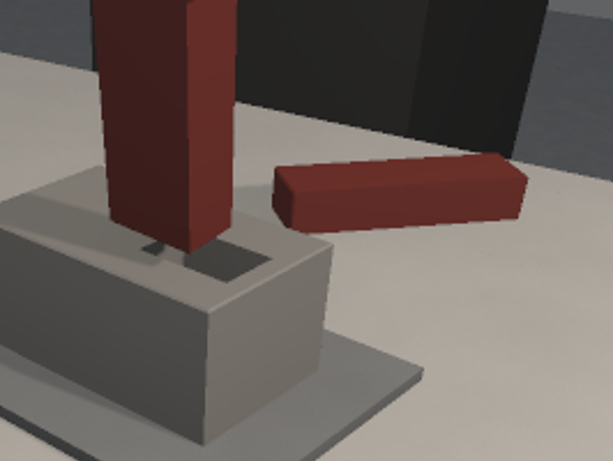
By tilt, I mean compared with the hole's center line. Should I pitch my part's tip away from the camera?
No.

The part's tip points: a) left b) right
b

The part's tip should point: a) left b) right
a

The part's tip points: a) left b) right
b

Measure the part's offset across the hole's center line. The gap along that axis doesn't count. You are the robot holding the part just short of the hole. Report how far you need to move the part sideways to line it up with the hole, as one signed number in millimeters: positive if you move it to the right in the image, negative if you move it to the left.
+8.3 mm

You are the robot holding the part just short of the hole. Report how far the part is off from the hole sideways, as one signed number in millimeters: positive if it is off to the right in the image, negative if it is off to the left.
-8.3 mm
